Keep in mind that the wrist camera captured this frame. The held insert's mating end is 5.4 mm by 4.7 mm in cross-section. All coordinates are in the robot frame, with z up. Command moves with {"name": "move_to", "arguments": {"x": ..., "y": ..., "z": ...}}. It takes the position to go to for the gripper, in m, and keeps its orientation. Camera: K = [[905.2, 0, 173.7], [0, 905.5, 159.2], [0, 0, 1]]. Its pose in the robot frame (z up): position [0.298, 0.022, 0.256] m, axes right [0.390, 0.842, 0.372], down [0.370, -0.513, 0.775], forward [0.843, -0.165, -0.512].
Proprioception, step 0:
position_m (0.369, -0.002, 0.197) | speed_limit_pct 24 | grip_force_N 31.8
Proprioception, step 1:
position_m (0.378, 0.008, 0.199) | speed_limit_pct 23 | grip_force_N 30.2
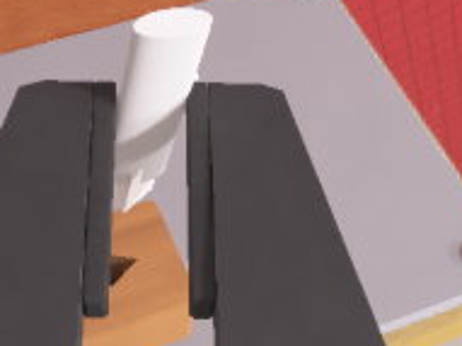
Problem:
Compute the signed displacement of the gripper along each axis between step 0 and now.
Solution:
(0.009, 0.010, 0.002)
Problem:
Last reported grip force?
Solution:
30.2 N
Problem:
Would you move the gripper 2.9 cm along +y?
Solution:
{"name": "move_to", "arguments": {"x": 0.378, "y": 0.037, "z": 0.199}}
